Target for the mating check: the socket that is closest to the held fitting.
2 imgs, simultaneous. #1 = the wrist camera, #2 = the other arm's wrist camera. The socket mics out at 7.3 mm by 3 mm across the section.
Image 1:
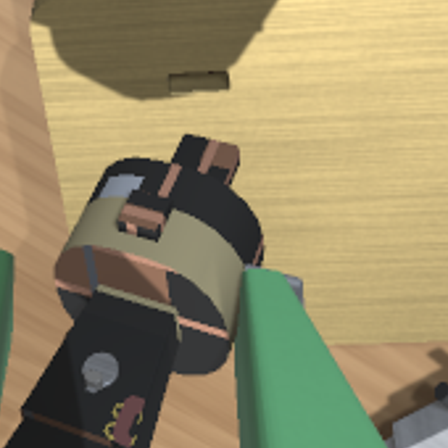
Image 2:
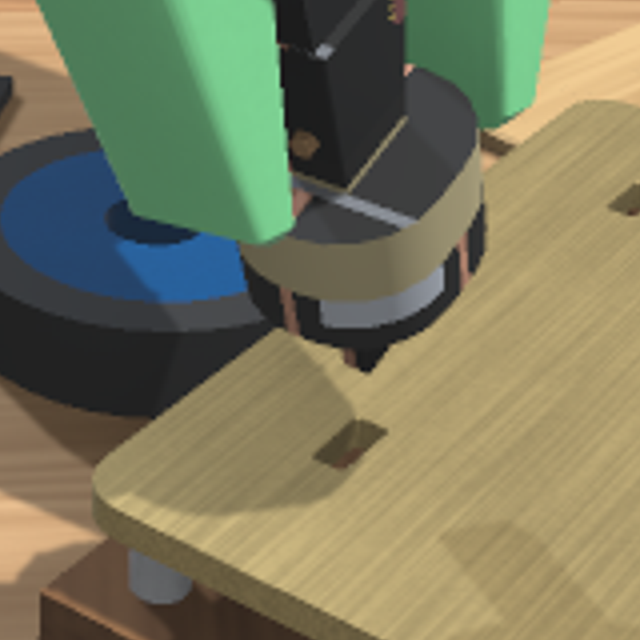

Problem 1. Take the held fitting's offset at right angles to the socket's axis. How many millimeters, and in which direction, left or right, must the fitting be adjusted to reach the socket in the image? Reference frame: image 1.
1 mm, left
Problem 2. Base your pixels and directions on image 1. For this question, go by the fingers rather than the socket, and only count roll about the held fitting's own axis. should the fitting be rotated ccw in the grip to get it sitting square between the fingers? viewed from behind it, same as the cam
no
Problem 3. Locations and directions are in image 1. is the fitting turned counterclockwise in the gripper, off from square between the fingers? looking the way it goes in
yes
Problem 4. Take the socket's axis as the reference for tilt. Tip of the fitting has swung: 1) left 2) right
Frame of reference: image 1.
2
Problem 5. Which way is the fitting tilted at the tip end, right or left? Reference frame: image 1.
Right
